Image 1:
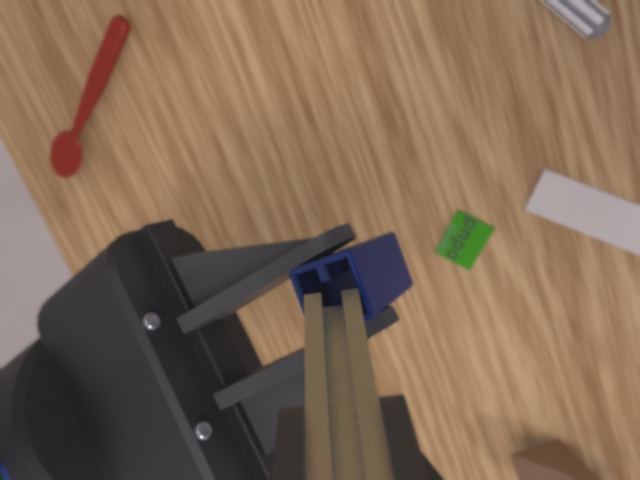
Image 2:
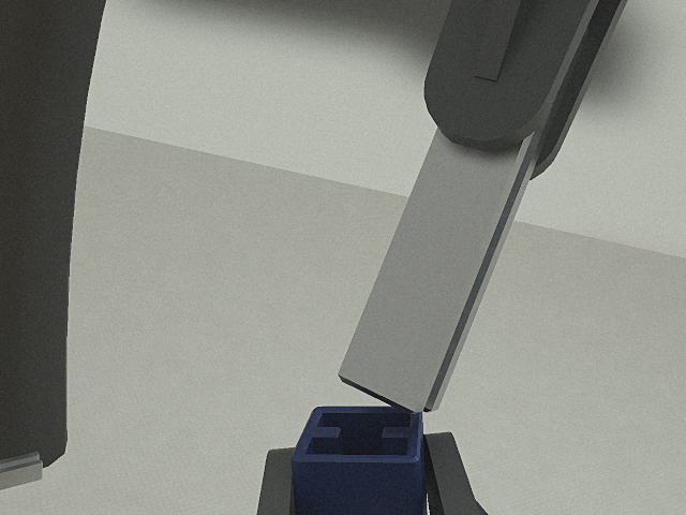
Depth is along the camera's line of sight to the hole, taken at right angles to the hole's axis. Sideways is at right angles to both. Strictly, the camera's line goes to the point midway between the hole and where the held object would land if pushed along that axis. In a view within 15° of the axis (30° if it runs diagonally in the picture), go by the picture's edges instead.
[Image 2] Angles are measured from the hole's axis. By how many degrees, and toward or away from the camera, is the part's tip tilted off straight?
13 degrees, toward the camera.
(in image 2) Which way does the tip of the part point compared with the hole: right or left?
Left
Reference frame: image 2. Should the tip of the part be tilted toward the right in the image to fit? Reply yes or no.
yes
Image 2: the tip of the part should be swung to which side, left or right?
right
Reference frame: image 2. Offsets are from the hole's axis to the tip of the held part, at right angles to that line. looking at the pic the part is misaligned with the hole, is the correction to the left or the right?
to the left
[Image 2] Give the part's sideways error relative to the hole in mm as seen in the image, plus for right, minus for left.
+4.0 mm
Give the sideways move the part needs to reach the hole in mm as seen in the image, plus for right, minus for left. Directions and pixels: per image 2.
-4.0 mm
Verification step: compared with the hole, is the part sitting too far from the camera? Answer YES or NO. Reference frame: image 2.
YES
